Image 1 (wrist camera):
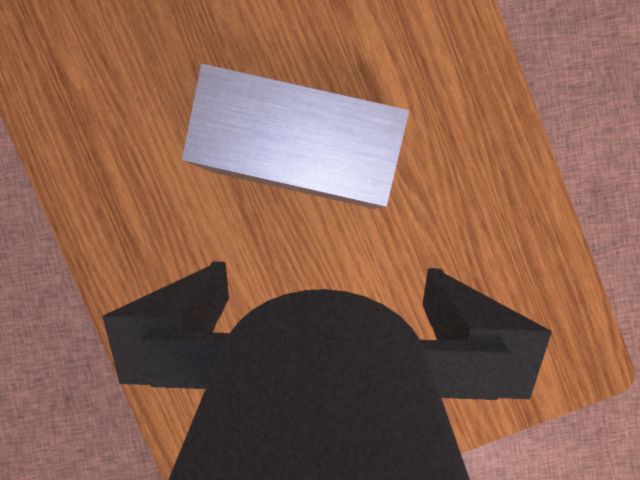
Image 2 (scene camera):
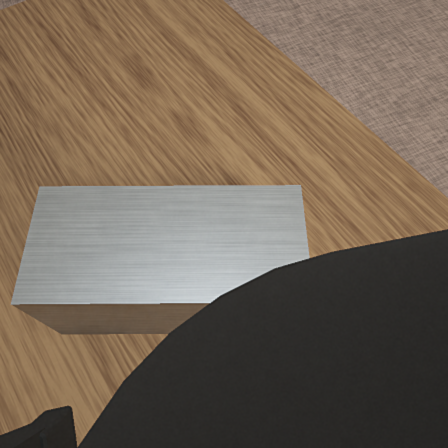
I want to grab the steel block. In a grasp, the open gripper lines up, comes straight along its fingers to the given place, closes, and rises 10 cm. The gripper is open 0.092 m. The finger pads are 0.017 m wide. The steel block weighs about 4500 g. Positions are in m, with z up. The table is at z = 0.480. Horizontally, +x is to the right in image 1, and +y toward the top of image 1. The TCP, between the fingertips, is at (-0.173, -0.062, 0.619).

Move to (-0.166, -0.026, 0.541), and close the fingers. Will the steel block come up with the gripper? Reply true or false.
false

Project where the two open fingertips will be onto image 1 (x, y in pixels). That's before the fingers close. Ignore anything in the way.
(269, 207) and (406, 211)
